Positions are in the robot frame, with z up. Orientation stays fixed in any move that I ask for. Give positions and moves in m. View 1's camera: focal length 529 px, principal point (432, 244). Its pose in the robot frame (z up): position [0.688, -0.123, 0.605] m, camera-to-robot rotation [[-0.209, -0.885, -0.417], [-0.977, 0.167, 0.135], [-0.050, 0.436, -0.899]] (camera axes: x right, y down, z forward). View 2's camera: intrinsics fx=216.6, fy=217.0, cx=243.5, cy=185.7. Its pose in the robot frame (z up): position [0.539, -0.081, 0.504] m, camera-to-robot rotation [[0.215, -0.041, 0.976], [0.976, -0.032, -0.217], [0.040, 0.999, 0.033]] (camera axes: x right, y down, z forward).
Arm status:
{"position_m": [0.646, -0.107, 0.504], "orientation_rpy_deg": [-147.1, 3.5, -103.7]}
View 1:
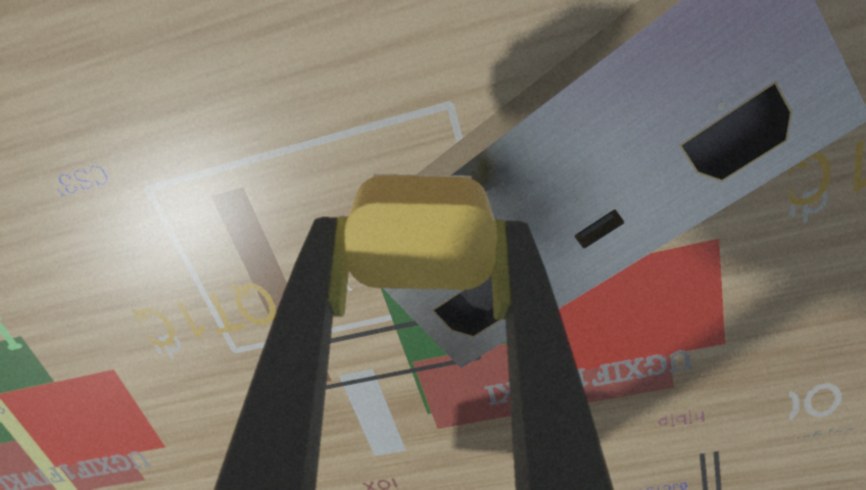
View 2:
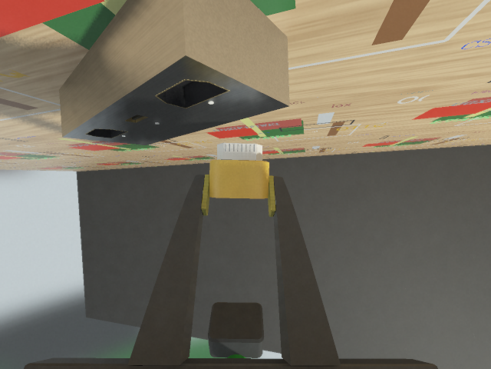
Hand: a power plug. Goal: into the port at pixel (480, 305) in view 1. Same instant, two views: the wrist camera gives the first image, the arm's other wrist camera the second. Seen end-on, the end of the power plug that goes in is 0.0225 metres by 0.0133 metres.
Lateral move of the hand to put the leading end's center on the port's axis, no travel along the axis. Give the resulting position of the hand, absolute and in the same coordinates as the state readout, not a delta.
[0.607, -0.115, 0.504]
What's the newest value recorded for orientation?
[-147.1, 3.5, -103.7]
